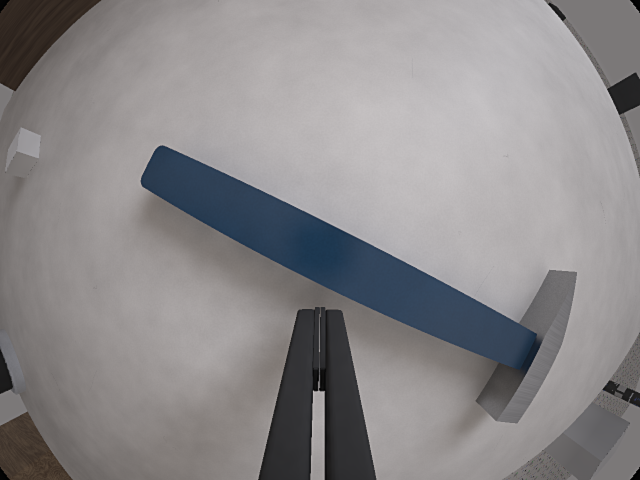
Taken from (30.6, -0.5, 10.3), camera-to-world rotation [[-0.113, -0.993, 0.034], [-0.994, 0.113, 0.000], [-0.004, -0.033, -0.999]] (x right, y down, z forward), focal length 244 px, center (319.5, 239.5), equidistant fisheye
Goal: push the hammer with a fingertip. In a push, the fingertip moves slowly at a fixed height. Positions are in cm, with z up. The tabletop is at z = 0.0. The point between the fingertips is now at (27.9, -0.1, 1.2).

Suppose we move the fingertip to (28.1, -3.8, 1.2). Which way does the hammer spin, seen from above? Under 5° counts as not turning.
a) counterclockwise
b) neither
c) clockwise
c
